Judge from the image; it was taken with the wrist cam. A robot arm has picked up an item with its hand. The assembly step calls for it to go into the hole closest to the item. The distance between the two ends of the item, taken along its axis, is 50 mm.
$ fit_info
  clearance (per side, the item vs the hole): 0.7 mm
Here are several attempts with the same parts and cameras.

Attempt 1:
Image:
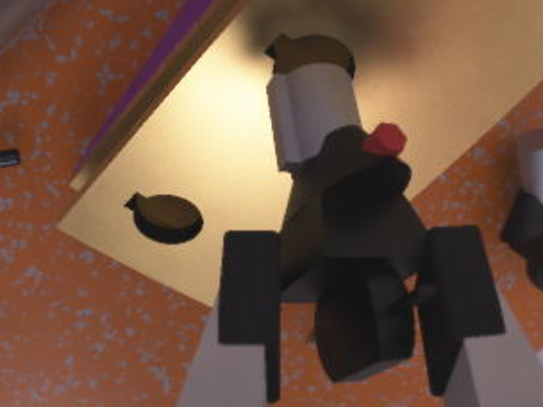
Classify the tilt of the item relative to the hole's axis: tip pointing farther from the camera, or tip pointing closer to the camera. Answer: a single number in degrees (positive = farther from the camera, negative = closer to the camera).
-23.1
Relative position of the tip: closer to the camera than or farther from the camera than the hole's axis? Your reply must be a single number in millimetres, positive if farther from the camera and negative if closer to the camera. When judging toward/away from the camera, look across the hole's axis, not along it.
0
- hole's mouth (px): (314, 71)

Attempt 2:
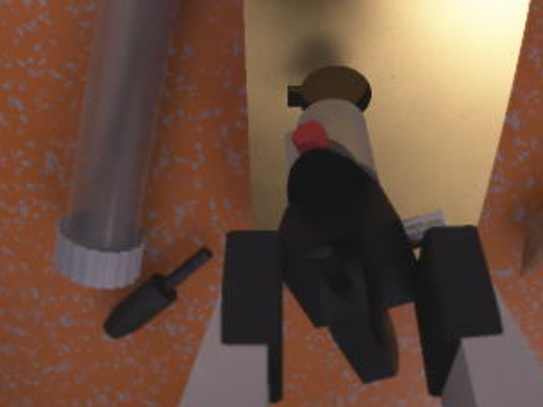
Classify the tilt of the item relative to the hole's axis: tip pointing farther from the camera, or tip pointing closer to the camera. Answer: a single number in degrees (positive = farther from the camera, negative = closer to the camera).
-0.3
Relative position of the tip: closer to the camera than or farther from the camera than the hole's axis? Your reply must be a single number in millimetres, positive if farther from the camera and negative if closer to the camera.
-2
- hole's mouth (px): (334, 96)

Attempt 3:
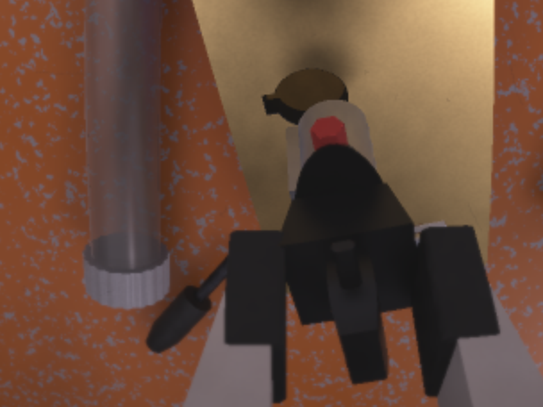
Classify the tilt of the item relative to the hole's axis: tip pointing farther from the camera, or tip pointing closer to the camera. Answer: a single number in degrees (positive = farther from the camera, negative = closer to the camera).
+1.8
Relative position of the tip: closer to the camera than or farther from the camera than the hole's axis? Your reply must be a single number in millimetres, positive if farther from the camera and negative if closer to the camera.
0
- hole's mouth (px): (311, 98)

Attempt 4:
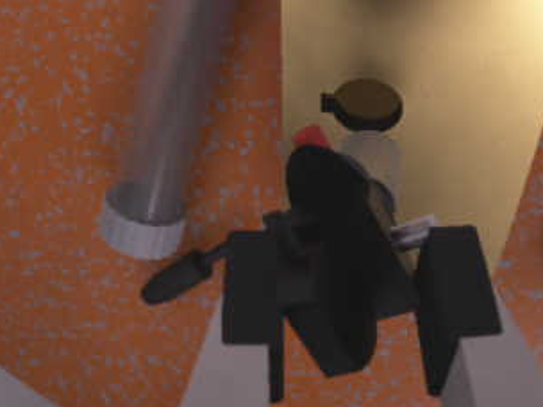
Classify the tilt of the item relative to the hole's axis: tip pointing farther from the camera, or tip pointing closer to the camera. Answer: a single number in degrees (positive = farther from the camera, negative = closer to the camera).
+14.6
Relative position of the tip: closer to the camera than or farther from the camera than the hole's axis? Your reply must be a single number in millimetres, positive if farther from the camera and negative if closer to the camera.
+2
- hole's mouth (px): (366, 107)

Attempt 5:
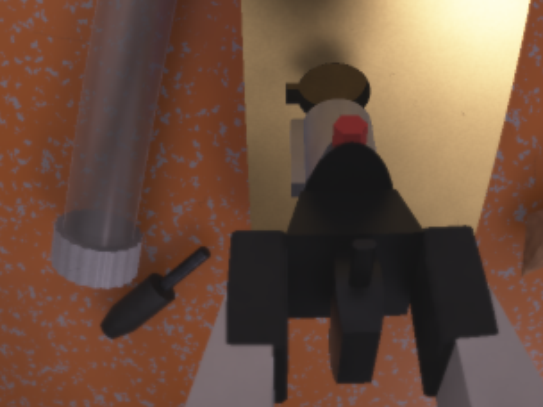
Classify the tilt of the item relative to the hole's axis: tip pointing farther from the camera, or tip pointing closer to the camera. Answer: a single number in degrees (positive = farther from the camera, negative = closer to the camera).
0.0
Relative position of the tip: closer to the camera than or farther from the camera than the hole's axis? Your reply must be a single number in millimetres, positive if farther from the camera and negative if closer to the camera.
0
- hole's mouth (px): (333, 93)

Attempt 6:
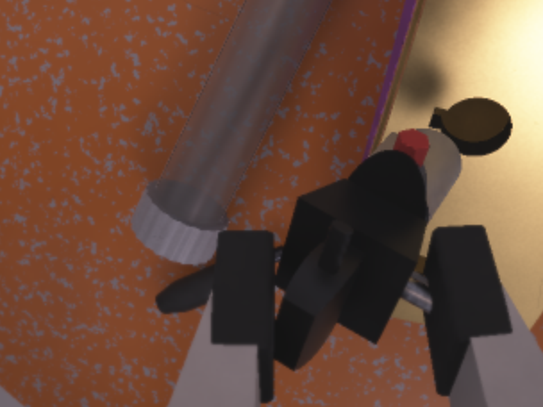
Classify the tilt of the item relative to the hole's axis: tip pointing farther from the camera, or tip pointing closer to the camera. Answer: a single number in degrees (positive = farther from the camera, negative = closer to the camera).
+7.6
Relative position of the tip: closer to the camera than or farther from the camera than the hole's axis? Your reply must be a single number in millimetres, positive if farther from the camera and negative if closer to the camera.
-2
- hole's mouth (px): (476, 127)

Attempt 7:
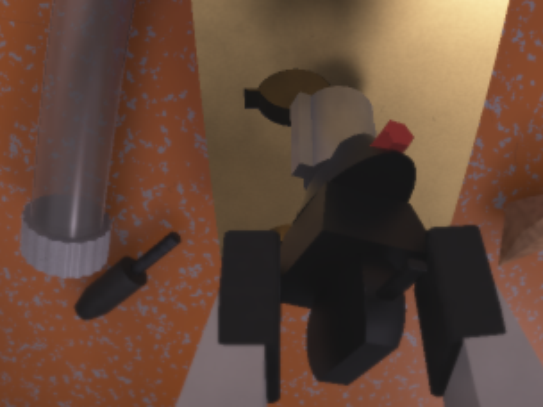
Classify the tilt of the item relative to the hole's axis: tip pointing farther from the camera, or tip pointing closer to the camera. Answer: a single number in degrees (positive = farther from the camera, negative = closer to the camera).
0.0
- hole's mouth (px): (295, 99)

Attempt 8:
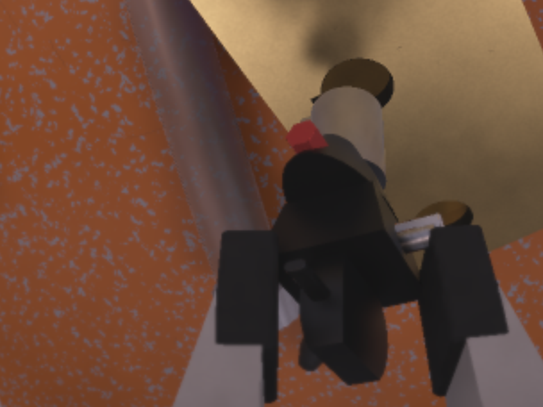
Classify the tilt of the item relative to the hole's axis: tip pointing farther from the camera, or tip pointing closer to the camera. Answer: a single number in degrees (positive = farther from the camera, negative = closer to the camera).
-5.1
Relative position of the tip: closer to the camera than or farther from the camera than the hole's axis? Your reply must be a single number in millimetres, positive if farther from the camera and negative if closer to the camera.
-4
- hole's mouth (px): (357, 88)
